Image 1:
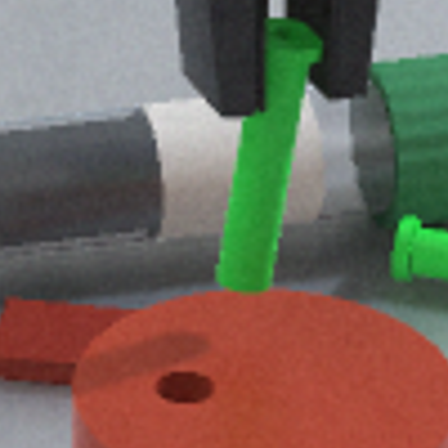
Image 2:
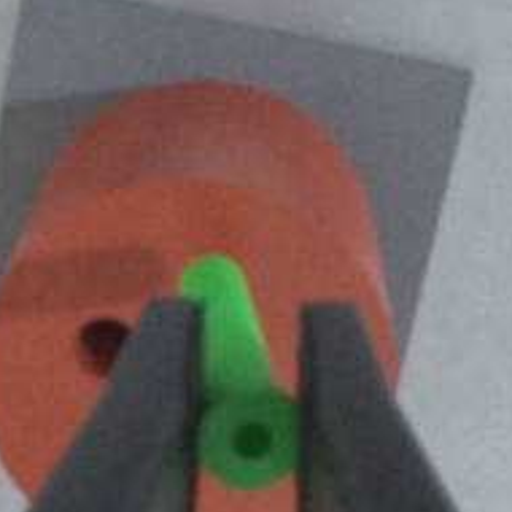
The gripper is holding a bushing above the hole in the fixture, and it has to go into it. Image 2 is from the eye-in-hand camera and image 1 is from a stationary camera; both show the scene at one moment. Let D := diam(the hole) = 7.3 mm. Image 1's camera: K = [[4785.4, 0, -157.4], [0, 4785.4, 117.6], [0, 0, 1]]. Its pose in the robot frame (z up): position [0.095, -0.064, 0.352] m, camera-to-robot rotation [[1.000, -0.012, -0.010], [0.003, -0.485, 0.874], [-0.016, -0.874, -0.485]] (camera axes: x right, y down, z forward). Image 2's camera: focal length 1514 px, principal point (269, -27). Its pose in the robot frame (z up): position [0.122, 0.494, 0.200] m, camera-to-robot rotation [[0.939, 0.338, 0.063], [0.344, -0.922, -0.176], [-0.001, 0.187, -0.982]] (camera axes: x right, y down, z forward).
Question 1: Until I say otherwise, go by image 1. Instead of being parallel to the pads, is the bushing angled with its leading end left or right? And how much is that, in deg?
8° left
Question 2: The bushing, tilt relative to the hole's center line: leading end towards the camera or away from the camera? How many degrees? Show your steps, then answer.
If it were straight, the bushing would be seen about 59° from end-on
It's seen about 63° from end-on
Its tail end leans 63 - 59 = 4° away from the camera, so its leading end points towards the camera
Answer: 4° towards
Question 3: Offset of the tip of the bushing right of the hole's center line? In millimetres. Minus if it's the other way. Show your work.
Leading end at (243, 280), hole at (184, 387)
Gap along the axis ≈ 6.7 mm
Pushed straight in, it lands at (241, 327)
Its miss has a component of 55.8 px right
Scale that way ≈ 8.3 px/mm
Offset = 55.8 / 8.3 = 6.7 mm
Answer: 6.7
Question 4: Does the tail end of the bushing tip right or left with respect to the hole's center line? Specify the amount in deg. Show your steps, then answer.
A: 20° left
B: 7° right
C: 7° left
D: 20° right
Leading end at (243, 280)
30 mm back along its center line: (281, 58)
If it were straight, that would be at (249, 62)
The difference has a component of 32.2 px right
At about 8.47 px/mm, that's 32.2 / 8.47 = 3.8 mm
Its tail end leans asin(3.8 / 30) = 7° that way, so its leading end points left
Answer: B
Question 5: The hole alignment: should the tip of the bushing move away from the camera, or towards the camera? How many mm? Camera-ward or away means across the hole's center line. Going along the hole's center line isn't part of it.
14.1 mm towards
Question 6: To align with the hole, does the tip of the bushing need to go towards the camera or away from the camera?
Towards
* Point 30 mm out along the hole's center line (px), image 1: (189, 169)
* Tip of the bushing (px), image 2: (211, 286)
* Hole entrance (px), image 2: (105, 348)
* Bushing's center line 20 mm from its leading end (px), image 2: (234, 370)
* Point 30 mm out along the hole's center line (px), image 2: (69, 491)
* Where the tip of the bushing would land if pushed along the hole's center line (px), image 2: (214, 262)
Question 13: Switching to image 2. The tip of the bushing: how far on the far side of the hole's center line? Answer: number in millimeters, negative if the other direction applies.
-12.0
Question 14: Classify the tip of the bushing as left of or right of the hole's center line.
Right
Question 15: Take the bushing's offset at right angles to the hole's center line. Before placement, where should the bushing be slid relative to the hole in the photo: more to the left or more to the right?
It should be slid more to the left.
